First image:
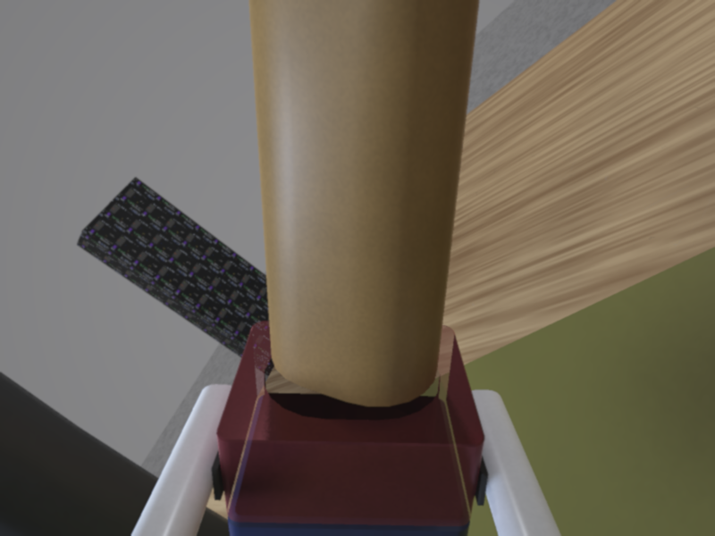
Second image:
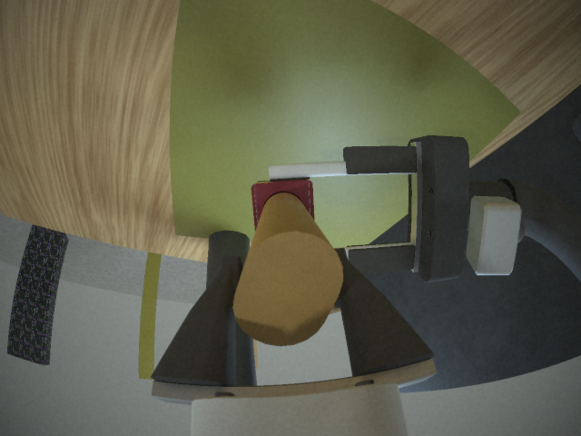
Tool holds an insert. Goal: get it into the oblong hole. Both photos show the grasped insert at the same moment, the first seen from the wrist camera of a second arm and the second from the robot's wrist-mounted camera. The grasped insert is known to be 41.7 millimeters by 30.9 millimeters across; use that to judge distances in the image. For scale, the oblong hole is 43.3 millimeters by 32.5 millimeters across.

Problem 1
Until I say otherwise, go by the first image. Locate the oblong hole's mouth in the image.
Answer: (352, 372)

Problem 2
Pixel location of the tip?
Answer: (353, 357)

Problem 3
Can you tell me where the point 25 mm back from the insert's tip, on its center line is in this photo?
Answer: (355, 267)

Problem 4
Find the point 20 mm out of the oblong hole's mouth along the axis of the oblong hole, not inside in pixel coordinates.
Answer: (353, 302)

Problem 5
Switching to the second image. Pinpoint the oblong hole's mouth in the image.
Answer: (284, 219)

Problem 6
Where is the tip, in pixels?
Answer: (281, 220)

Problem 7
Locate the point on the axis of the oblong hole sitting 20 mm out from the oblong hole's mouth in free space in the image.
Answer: (285, 225)

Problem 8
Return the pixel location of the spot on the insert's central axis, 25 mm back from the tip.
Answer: (281, 227)

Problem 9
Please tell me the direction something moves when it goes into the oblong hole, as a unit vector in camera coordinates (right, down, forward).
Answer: [-0.05, -0.19, 0.98]

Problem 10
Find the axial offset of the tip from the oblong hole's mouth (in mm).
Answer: 3.0

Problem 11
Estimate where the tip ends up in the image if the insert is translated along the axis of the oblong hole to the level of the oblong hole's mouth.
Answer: (281, 219)

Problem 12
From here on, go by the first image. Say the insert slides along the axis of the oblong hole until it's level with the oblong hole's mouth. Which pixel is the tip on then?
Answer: (353, 366)

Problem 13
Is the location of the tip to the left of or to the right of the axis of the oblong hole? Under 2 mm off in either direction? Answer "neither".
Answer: neither

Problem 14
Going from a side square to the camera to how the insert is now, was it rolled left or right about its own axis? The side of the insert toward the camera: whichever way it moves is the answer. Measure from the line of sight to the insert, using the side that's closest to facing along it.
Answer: Left

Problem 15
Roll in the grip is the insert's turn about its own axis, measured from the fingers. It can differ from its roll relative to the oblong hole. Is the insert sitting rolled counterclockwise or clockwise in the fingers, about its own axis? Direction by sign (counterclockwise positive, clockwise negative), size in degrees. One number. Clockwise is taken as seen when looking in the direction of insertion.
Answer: -25

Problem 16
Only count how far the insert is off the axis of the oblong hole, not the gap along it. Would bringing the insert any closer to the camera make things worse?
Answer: No

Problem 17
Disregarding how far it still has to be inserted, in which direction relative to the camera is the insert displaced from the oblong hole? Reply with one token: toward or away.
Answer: away

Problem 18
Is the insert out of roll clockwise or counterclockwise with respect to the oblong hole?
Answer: Clockwise

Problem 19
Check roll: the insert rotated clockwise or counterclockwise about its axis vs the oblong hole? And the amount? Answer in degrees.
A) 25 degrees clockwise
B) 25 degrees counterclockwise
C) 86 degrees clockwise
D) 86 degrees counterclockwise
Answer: A

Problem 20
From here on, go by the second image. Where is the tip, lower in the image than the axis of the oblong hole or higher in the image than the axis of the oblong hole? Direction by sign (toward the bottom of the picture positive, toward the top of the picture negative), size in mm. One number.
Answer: -0.1
